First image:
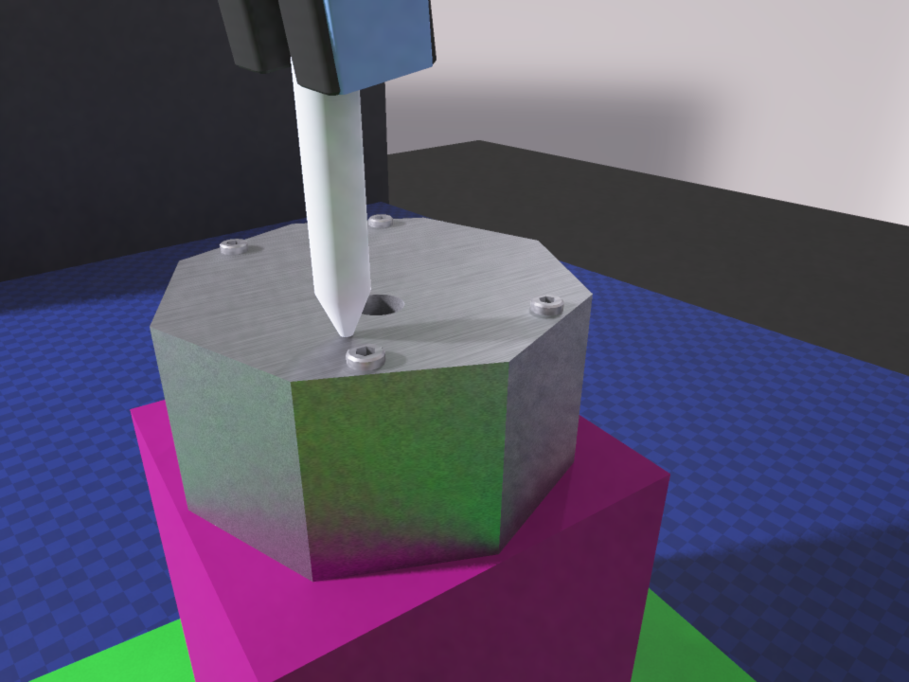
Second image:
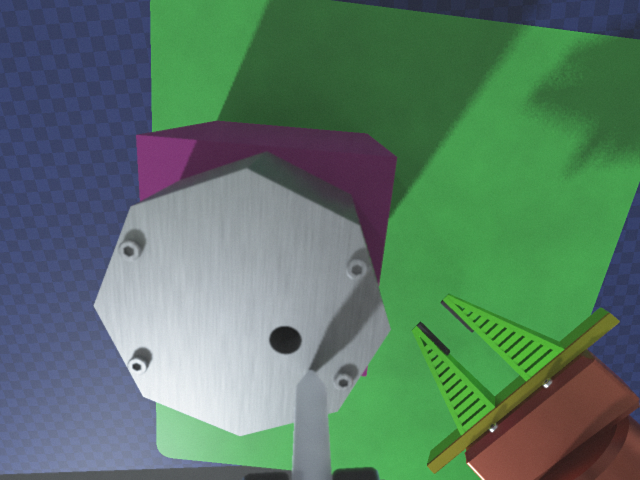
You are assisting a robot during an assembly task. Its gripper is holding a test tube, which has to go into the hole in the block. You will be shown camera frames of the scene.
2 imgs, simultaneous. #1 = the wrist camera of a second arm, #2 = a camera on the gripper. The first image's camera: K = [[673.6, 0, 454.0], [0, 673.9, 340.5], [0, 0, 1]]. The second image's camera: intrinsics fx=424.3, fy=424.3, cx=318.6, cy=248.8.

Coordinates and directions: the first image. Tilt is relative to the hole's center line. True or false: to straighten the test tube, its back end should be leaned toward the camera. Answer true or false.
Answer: false
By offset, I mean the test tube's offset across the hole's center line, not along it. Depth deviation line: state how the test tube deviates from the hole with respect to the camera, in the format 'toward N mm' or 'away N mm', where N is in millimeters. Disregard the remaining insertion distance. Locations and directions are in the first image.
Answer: toward 13.0 mm
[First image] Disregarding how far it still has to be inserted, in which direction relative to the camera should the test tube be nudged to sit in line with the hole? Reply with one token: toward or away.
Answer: away
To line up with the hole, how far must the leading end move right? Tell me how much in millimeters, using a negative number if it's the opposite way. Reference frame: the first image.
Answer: 6.1
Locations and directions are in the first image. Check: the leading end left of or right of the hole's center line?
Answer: Left
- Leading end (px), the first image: (346, 333)
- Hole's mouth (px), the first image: (378, 304)
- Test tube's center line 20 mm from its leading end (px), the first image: (338, 226)
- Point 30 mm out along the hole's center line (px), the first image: (371, 148)
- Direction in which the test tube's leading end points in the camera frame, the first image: [-0.01, 0.87, 0.49]
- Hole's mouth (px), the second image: (285, 340)
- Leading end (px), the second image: (310, 372)
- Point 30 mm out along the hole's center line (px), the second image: (274, 404)
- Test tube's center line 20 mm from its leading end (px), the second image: (311, 417)
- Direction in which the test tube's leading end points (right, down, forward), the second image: [-0.02, -0.36, 0.93]
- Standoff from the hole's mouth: 0.2 mm
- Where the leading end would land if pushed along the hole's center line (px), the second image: (310, 372)
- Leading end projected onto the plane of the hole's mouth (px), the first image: (346, 334)
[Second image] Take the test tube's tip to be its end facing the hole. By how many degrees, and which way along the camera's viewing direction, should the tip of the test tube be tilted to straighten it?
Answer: 2° away from the camera
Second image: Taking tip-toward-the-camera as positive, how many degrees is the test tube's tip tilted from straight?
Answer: 2 degrees
